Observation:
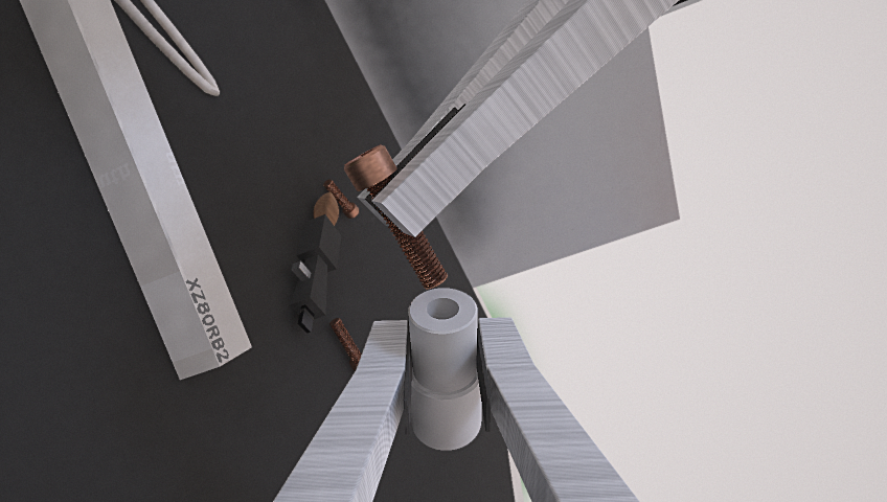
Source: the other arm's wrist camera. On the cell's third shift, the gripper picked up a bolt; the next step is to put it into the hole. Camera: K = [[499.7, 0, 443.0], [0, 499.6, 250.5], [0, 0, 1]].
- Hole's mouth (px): (442, 308)
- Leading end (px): (435, 281)
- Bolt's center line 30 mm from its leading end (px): (364, 157)
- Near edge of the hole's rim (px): (443, 319)
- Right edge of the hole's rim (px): (459, 307)
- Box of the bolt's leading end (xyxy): [424, 273, 447, 289]
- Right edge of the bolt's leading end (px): (447, 275)
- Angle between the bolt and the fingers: 75 degrees
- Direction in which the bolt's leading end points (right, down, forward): [0.47, 0.83, 0.30]
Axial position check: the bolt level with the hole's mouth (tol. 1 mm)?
No
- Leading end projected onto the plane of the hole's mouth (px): (436, 304)
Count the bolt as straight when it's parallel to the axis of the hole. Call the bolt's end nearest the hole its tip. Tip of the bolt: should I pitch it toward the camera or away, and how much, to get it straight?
Away, 15°
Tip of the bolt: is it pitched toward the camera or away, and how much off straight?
Toward, 15°
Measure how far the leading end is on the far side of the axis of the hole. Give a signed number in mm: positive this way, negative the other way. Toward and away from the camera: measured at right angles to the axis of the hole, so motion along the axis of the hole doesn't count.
1.6
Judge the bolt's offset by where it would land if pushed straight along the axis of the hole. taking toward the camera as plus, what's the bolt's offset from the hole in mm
-1.6 mm
